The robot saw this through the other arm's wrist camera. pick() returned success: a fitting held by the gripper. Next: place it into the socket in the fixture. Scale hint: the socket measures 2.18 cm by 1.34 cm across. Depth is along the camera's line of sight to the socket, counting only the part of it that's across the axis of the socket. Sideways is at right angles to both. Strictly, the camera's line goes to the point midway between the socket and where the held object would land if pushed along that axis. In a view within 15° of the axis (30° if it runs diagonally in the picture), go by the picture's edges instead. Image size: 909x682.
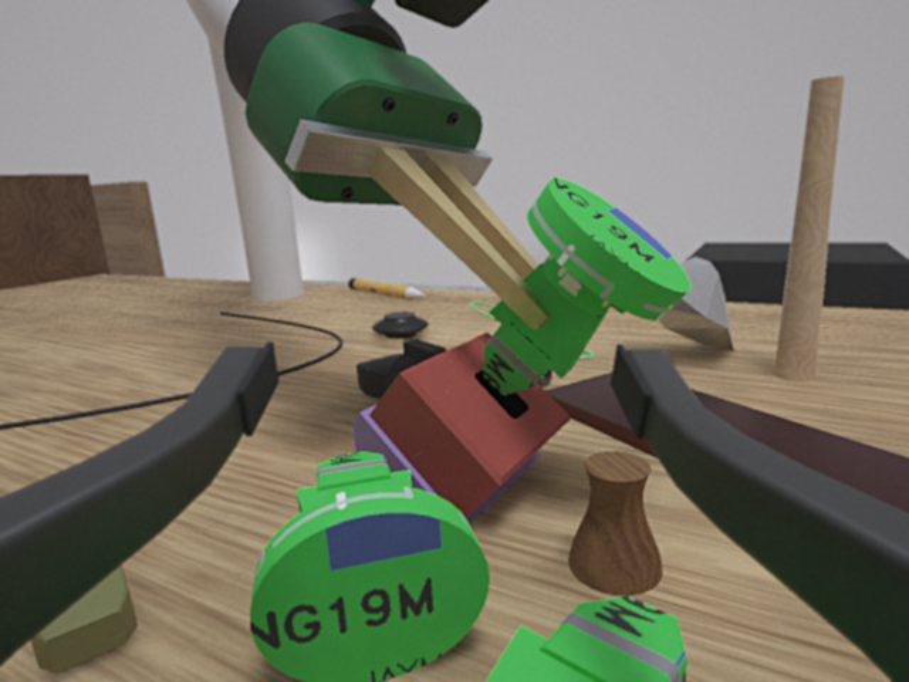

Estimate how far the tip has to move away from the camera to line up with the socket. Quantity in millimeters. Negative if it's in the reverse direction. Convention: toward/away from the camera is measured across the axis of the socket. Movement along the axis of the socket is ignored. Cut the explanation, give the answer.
-1.8
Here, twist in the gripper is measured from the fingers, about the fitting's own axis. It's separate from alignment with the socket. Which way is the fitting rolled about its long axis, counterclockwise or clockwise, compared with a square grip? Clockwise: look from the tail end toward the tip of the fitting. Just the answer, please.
Counterclockwise
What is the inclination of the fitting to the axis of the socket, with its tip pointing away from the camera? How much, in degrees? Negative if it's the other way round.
0
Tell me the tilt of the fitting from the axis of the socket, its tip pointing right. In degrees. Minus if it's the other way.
+2
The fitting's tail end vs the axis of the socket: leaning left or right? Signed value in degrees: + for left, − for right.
+2
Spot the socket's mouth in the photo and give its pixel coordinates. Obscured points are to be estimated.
[501, 392]
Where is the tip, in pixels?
[497, 381]
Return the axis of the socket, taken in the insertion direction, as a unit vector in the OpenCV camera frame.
[-0.51, 0.65, 0.55]
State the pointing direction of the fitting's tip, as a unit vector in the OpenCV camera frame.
[-0.49, 0.68, 0.55]
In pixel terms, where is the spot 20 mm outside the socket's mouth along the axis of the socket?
[535, 355]
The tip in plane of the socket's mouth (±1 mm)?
Yes
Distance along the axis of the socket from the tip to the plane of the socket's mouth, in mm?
0.7 mm
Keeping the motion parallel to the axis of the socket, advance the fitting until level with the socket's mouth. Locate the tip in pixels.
[496, 382]
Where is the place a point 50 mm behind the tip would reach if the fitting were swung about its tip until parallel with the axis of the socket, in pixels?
[586, 282]
